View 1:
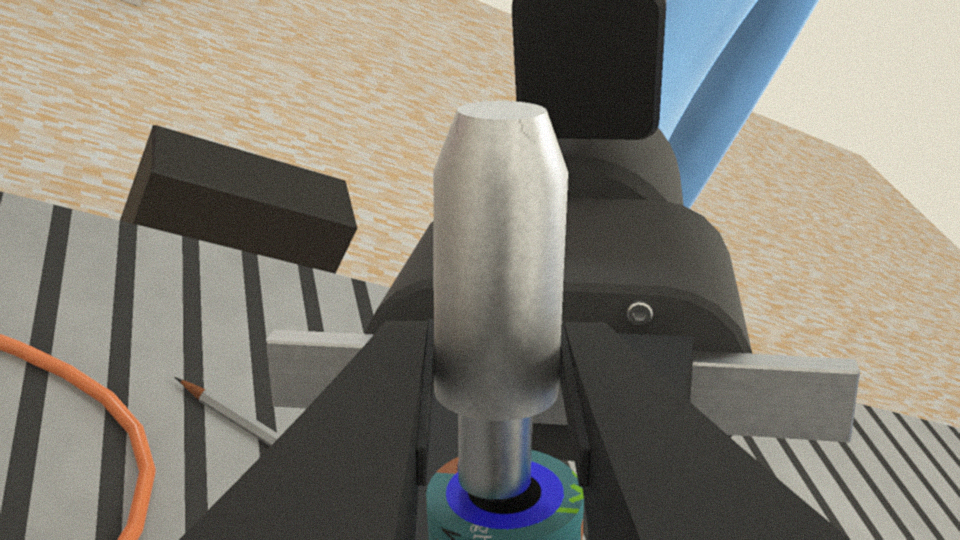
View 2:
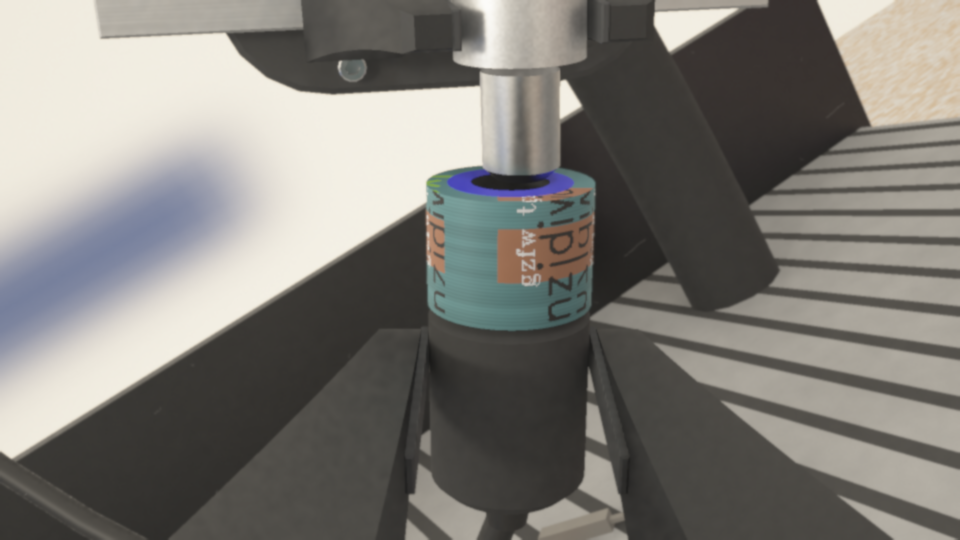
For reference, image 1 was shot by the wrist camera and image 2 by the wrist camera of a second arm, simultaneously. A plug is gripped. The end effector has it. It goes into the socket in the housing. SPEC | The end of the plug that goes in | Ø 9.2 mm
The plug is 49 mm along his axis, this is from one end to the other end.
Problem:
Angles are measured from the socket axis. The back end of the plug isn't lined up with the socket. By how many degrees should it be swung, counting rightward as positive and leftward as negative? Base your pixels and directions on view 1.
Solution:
-2.0°

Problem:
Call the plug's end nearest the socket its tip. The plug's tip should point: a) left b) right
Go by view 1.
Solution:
b

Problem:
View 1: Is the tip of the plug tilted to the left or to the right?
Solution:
The tip is tilted to the left.

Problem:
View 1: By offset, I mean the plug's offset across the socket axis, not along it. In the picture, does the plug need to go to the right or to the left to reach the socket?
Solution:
It needs to go to the right.

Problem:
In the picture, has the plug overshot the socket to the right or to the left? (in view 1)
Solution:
It has overshot to the left.

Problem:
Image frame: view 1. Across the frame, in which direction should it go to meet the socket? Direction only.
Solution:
right

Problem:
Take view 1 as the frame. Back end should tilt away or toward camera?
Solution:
toward

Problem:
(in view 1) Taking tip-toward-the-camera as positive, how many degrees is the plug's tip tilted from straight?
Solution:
2.7 degrees

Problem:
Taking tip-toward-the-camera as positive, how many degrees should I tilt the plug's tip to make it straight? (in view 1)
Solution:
-2.7 degrees
